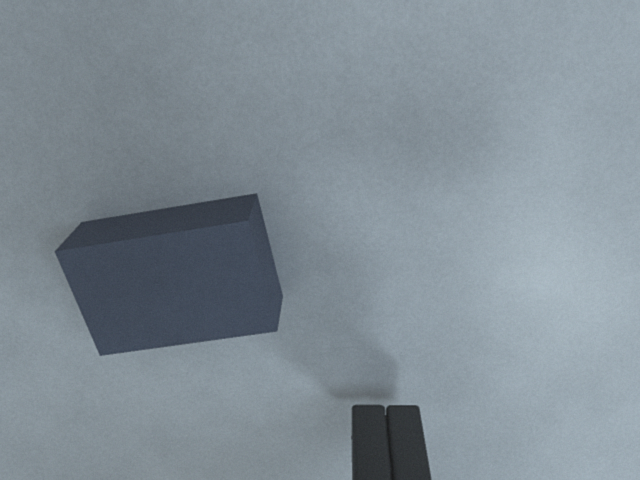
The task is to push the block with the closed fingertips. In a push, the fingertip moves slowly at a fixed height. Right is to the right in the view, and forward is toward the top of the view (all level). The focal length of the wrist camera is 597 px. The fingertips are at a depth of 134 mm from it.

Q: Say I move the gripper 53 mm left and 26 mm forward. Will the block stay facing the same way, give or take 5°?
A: No

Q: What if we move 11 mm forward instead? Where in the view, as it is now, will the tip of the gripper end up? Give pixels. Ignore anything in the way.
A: (387, 381)

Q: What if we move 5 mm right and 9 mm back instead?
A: (405, 448)

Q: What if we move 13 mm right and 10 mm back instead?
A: (438, 453)
